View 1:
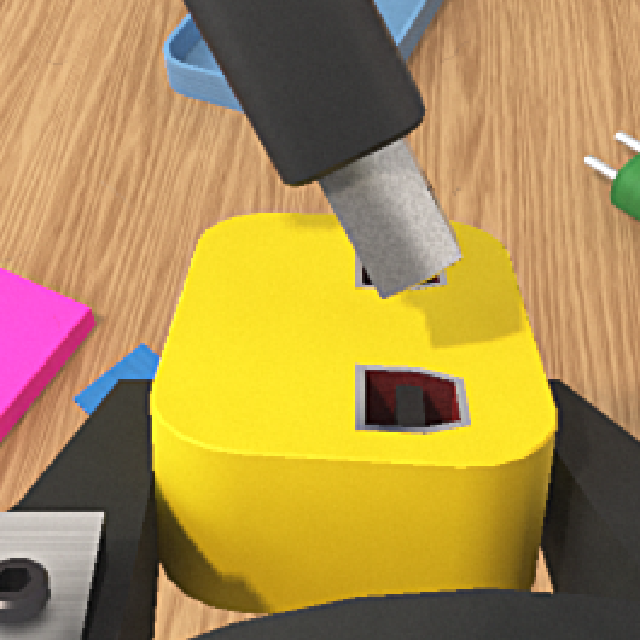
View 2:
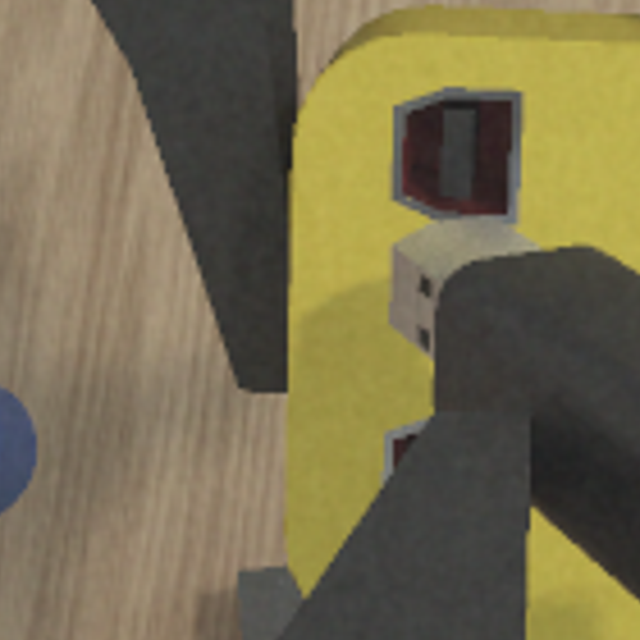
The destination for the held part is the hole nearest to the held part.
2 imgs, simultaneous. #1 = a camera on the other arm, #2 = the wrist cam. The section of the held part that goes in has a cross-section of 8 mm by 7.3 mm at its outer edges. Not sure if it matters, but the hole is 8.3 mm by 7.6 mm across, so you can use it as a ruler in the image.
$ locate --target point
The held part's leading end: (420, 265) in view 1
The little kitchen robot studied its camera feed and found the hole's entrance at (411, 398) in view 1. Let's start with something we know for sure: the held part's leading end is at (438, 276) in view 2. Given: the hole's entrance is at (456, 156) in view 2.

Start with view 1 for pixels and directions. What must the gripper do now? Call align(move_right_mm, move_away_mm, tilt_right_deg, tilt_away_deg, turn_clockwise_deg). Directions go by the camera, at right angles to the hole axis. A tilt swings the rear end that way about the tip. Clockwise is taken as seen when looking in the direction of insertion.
align(0.0, -6.4, 29, -2, 1)
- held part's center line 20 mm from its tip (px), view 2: (585, 384)
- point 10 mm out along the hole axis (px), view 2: (448, 186)
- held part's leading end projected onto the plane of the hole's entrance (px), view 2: (446, 243)
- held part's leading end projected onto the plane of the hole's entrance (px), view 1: (413, 358)
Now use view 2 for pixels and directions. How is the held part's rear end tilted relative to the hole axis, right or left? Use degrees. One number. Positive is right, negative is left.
29
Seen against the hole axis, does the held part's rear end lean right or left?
right
